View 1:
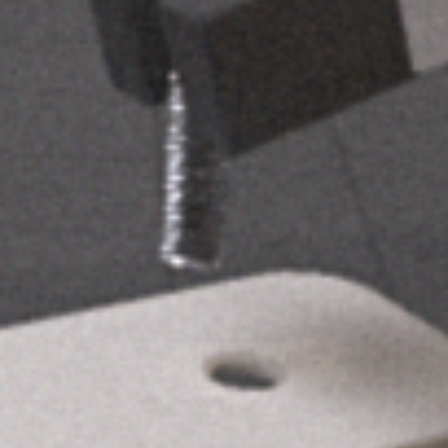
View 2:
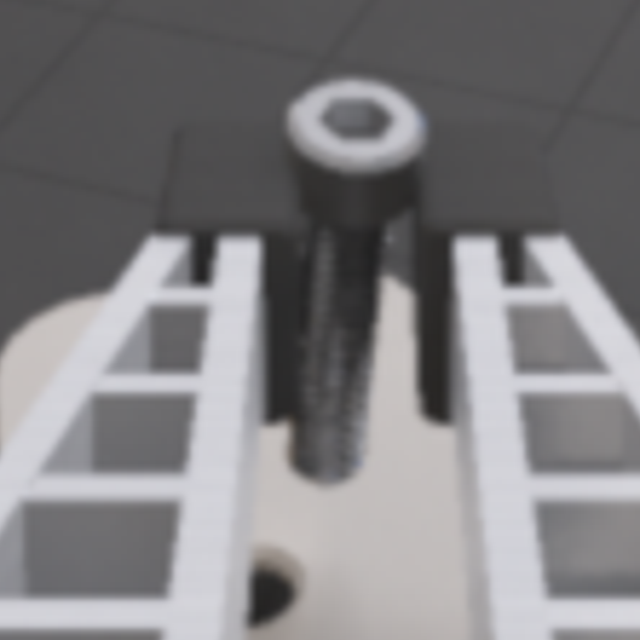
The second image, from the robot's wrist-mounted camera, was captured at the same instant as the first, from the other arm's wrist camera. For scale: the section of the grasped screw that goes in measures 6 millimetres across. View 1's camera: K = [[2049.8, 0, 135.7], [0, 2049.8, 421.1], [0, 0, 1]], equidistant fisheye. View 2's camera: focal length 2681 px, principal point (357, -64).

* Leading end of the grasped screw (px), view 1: (193, 259)
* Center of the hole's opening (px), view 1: (244, 370)
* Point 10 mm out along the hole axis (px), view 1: (255, 275)
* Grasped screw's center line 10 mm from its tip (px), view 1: (199, 157)
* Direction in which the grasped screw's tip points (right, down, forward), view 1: [-0.05, 0.94, 0.33]
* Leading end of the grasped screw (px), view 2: (324, 459)
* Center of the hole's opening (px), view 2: (249, 585)
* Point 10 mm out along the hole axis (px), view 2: (237, 488)
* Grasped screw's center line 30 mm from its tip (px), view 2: (354, 146)
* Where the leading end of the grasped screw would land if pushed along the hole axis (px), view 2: (334, 549)
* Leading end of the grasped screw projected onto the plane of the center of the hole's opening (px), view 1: (185, 347)
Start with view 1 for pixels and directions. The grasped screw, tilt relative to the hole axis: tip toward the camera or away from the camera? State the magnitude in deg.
Toward, 8°
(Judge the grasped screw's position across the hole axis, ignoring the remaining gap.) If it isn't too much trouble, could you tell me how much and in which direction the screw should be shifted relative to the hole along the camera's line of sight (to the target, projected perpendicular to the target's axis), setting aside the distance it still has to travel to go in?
4 mm toward the camera
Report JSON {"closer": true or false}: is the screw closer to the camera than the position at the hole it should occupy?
{"closer": false}
